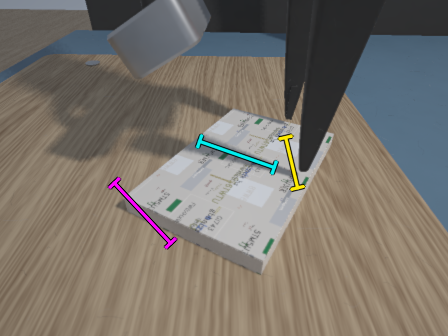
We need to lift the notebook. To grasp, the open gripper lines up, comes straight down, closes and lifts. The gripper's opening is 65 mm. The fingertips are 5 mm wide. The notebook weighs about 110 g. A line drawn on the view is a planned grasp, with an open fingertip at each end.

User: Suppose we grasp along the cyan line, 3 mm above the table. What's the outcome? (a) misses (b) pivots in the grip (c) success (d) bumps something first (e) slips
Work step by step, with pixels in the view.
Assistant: Open fingertips: (199, 141) and (274, 167)
Way in: a finger hits the notebook at (277, 156).
Answer: d
